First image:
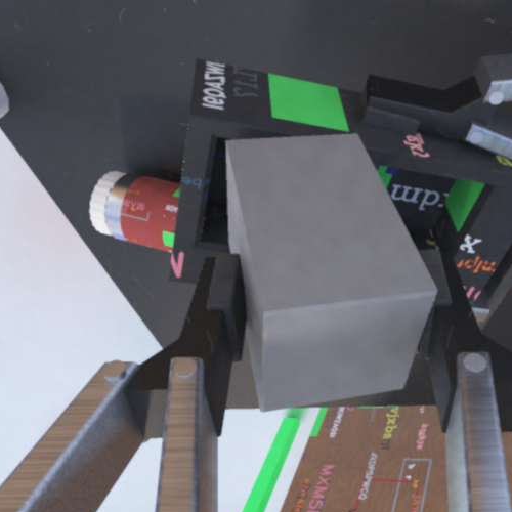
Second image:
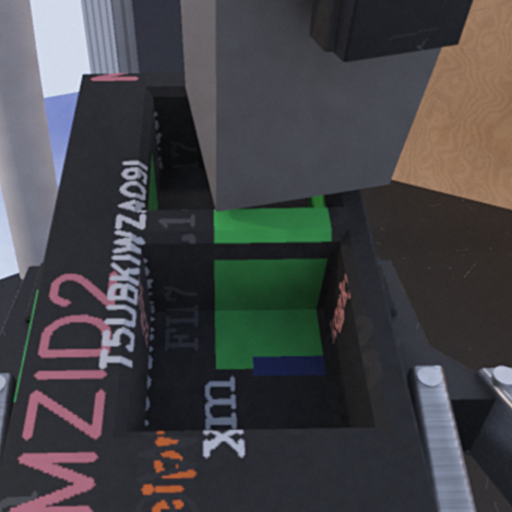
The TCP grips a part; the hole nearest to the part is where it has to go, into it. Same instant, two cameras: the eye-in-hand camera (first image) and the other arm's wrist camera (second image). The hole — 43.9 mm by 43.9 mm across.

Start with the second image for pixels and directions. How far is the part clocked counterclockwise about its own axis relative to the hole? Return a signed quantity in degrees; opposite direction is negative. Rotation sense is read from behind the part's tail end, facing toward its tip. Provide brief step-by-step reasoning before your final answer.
Across its tip, its midline runs from (203, 147) to (357, 124)
Matched to the hole, that would run from (202, 136) to (360, 134)
So it's rolled about 10° counterclockwise
Answer: +10

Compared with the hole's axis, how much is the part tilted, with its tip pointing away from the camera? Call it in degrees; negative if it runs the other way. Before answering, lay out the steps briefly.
If it were straight, the part would be seen about 52° from end-on
It's seen about 44° from end-on
Its tail end leans 52 - 44 = 8° towards the camera, so its tip points away from the camera
Answer: +8

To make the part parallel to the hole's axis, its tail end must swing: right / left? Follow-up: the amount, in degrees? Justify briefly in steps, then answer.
Tip at (281, 135)
30 mm back along its center line: (295, 29)
If it were straight, that would be at (293, 18)
The difference has a component of 1.7 px right
At about 4.95 px/mm, that's 1.7 / 4.95 = 0.3 mm
Its tail end leans asin(0.3 / 30) = 1° that way, so its tip points left
Answer: 1 degree left

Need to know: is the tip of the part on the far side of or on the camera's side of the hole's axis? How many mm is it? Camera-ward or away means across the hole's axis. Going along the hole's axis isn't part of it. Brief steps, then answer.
The second image: tip at (281, 135), hole at (235, 141)
The first image: tip at (289, 188), hole at (272, 206)
Let g be the gap along the axis, d the offset away from the second image's camera, and s the offset to the right in the second image
s ≈ 11.3 mm
In the second image it looks 1.6 mm out along the axis: 0.78 g + 0.63 d - 0.03 s = 1.6
In the first image it looks 5.9 mm across the axis (right is positive): -0.93 d + 0.36 s = 5.9
Solving: g = 4.1 mm, d = -2.0 mm
Answer: 2.0 mm to the camera's side

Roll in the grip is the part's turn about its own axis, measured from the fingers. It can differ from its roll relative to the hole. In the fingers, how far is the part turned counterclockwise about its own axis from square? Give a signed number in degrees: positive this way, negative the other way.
-7

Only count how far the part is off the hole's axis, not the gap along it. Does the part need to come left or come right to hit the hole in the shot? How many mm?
Left, 11.3 mm

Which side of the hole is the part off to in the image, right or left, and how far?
Right, 11.3 mm
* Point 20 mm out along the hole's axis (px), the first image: (275, 244)
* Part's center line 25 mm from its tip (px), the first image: (306, 240)
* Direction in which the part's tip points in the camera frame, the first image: [-0.24, -0.69, 0.68]
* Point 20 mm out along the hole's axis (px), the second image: (237, 70)
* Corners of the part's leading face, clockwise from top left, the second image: (189, 91), (334, 71), (383, 184), (219, 210)
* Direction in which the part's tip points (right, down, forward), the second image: [0.00, 0.51, 0.86]
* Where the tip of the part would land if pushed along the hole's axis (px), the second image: (280, 148)
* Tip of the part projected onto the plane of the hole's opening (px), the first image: (288, 181)

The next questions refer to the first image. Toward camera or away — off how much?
9.7 mm toward the camera.

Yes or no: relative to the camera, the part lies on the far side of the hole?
No
